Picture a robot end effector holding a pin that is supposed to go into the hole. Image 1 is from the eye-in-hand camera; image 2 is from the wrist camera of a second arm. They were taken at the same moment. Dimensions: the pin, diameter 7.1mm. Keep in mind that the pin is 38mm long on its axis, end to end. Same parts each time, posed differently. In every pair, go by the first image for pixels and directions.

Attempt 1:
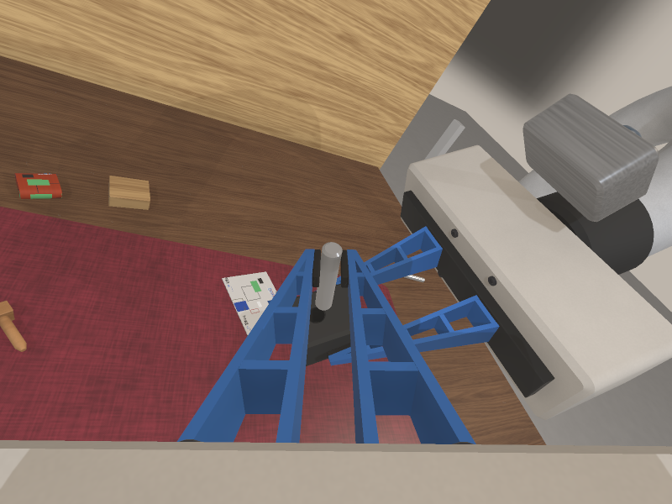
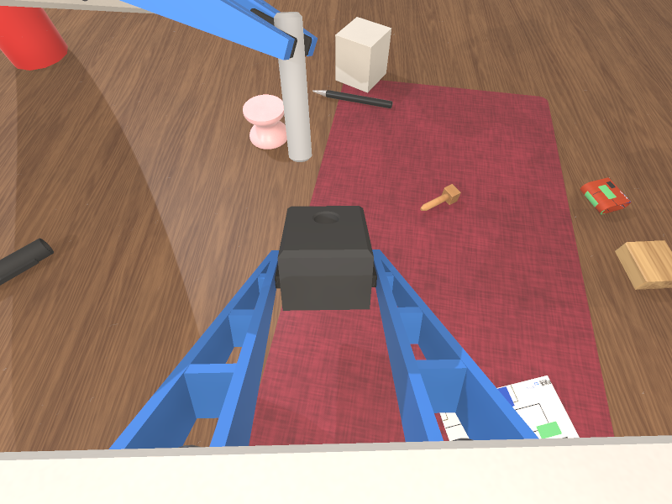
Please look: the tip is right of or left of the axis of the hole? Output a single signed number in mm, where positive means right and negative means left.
4

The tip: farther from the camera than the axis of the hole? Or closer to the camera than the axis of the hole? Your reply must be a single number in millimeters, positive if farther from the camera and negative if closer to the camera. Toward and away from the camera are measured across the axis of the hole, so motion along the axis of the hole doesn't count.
-7

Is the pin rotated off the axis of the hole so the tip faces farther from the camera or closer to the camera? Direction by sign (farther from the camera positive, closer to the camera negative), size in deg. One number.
0.6

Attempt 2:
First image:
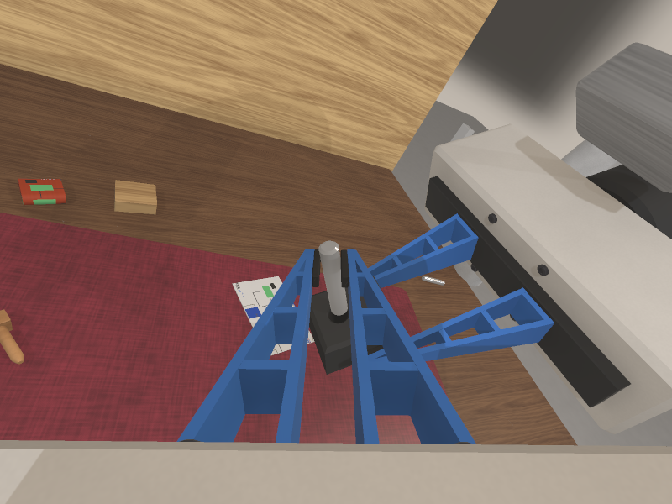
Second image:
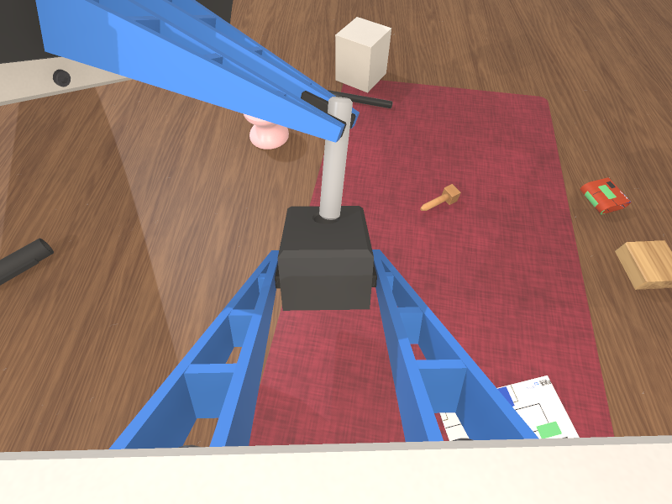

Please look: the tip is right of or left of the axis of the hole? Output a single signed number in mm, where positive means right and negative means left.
1

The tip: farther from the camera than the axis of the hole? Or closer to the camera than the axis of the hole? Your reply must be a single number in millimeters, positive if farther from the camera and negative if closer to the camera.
1

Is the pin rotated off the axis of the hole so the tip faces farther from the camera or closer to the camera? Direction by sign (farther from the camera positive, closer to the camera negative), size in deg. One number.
-3.8

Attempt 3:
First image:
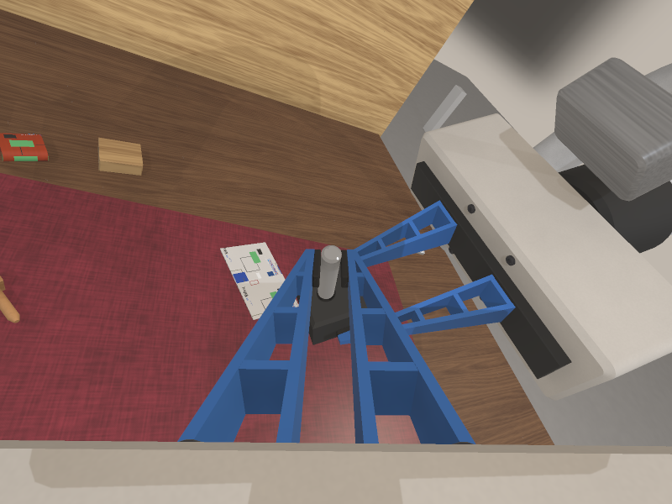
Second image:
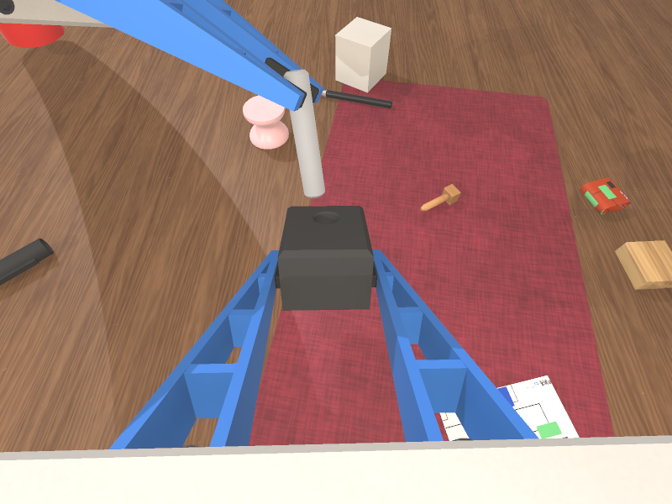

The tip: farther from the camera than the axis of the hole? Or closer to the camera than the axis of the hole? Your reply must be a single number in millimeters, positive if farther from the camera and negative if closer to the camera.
-4

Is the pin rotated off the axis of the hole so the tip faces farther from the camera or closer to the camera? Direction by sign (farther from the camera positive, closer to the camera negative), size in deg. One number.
6.9

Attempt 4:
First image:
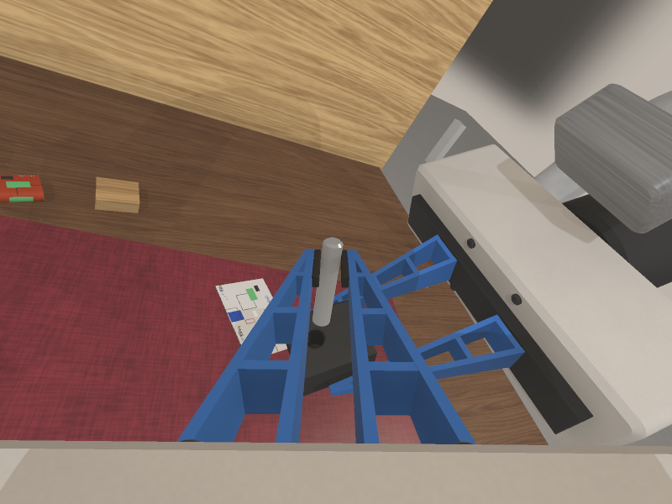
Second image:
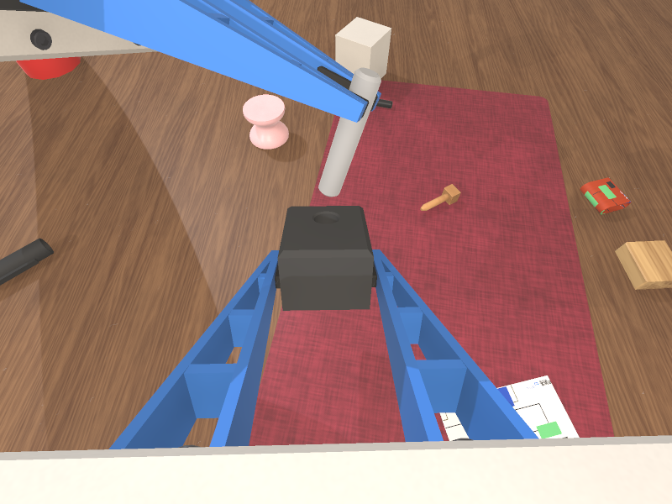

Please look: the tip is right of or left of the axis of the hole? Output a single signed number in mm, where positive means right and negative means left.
3

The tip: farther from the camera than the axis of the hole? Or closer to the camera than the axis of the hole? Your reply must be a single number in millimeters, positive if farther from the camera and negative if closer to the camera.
2

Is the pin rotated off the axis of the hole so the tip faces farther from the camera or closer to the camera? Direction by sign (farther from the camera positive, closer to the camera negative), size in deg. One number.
-19.2

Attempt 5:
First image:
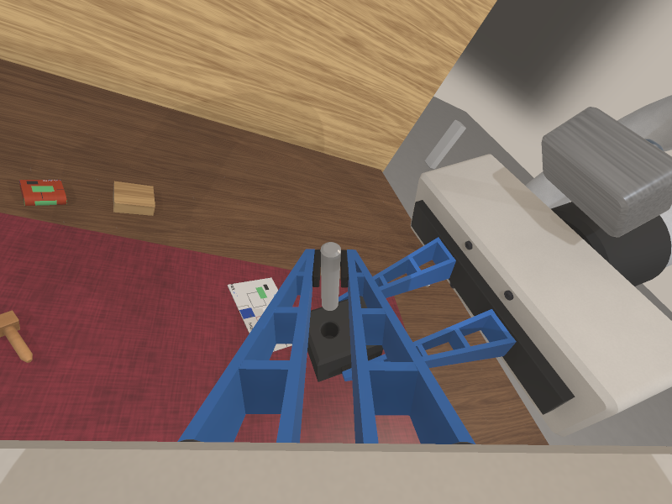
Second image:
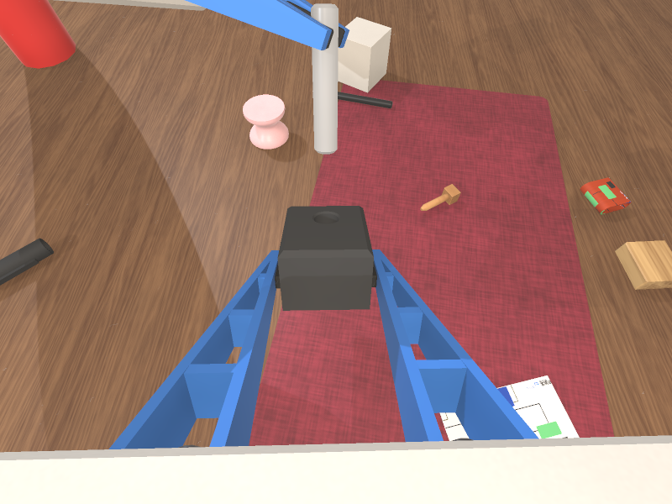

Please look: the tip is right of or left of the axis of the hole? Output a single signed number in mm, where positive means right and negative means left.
0

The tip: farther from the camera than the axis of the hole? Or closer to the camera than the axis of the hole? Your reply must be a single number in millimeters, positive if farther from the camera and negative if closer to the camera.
0

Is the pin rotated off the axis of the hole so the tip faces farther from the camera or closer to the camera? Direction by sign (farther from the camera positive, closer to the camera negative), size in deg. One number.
0.0
